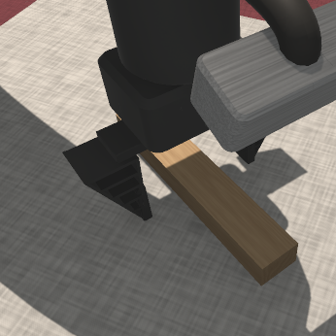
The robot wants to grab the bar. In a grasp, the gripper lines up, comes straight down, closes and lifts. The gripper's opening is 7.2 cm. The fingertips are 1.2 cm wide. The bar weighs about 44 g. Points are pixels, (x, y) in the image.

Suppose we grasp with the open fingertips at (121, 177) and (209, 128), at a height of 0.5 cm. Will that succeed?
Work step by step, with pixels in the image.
Way in: clear.
The fingers overlap it by 1.3 cm from their tips.
Width at the pads: 2.5 cm
Once gripped, the pads press on it head-on.
Weight: about 44 g
Center of mass: (197, 180), 3.7 cm horizontally from the middle of where it's gripped
The pads can hold that.
Answer: Yes
